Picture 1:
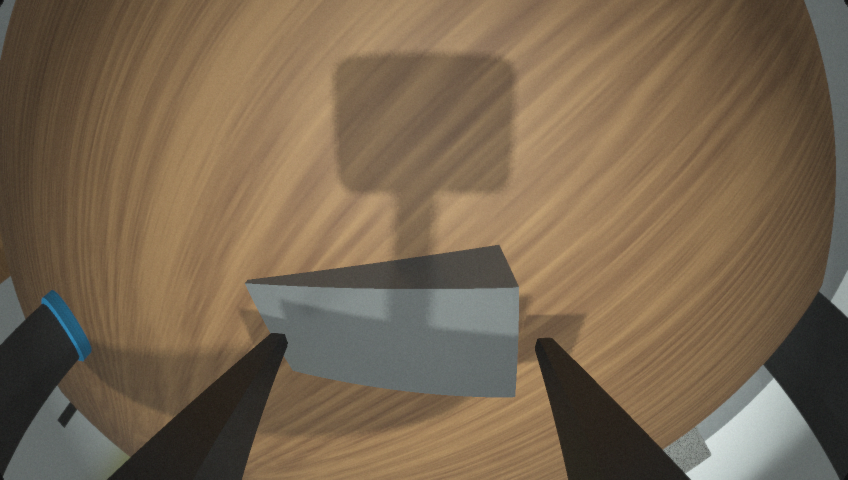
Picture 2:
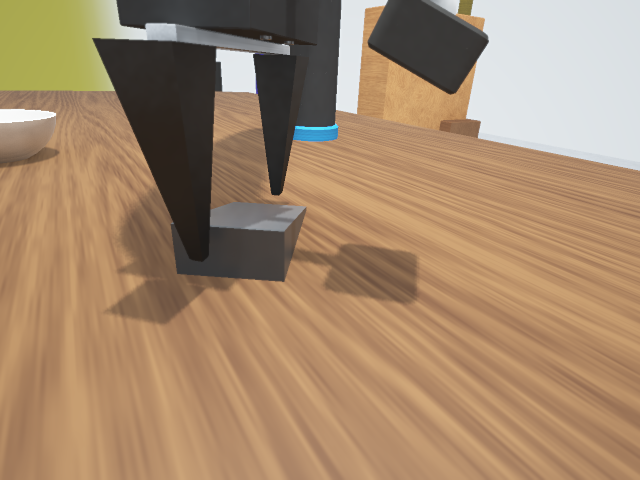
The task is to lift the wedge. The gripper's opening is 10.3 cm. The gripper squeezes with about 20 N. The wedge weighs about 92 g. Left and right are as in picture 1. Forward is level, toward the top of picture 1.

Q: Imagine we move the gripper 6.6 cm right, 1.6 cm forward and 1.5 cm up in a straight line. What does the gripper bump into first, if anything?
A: Nothing
